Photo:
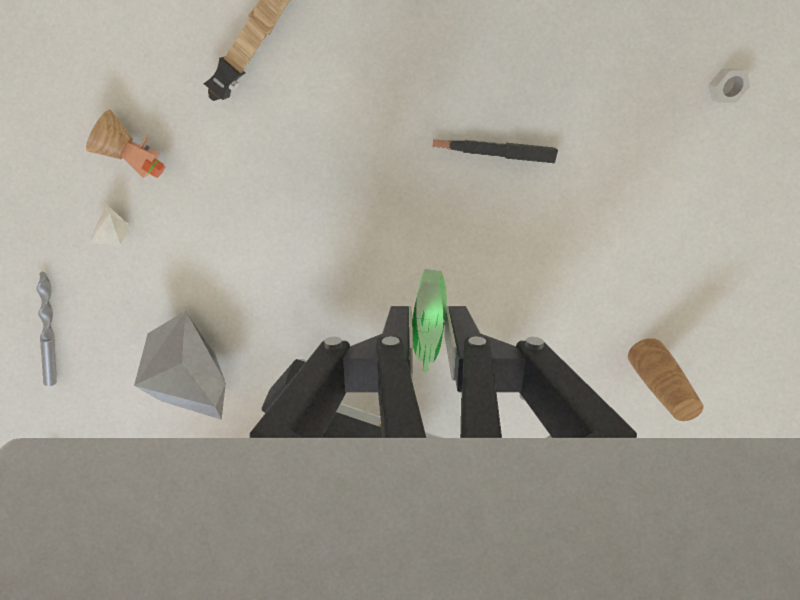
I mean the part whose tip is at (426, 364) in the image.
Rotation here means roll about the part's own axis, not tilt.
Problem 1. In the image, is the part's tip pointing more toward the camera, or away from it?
away
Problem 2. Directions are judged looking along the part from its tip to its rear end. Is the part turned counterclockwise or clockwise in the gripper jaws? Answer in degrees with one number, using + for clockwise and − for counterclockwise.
-10
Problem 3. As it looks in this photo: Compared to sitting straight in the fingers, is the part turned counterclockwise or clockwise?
clockwise
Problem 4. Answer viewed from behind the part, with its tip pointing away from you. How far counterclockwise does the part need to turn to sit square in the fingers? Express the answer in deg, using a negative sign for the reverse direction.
10
